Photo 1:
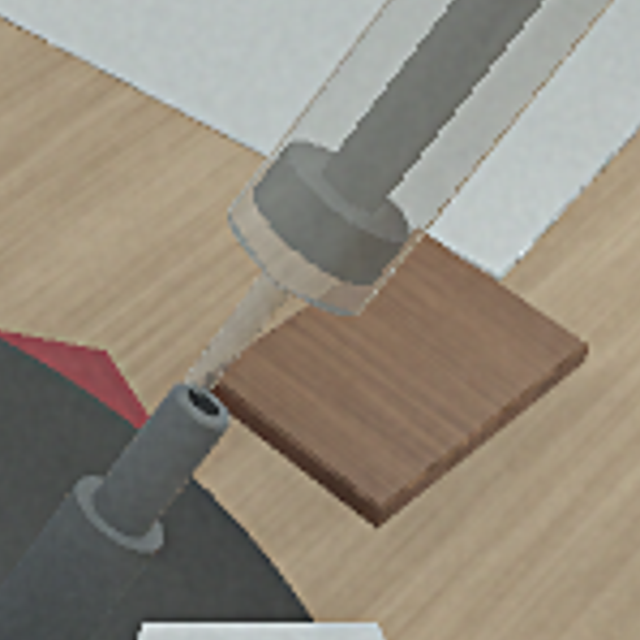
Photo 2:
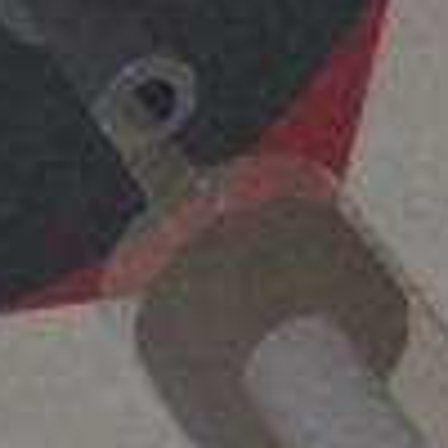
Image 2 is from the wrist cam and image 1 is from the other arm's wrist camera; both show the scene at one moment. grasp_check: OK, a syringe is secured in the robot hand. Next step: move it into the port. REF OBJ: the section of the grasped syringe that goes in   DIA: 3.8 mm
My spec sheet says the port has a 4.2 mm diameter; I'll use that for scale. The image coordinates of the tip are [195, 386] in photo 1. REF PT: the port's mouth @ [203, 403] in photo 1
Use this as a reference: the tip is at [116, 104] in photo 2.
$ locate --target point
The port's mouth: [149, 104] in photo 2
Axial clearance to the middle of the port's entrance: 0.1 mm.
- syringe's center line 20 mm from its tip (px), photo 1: [304, 248]
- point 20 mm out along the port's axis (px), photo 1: [311, 261]
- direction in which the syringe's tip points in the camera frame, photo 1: [-0.56, 0.73, 0.39]
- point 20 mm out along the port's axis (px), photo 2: [268, 280]
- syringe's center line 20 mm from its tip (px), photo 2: [239, 281]
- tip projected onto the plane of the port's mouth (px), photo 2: [115, 102]
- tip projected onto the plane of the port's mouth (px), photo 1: [195, 387]
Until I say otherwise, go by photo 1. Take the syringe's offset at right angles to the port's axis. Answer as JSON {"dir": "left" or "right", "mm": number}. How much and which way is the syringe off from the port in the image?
{"dir": "left", "mm": 2}
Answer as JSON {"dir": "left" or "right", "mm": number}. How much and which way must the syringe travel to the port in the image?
{"dir": "right", "mm": 2}
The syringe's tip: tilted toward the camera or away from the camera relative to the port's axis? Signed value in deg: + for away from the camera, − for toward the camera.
1
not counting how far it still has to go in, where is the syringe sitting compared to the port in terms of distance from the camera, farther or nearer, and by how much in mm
farther, 2 mm
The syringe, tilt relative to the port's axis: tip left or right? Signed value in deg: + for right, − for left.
-1
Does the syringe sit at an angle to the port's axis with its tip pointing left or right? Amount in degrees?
1° left
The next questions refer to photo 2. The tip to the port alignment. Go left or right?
right
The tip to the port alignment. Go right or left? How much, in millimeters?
2 mm right
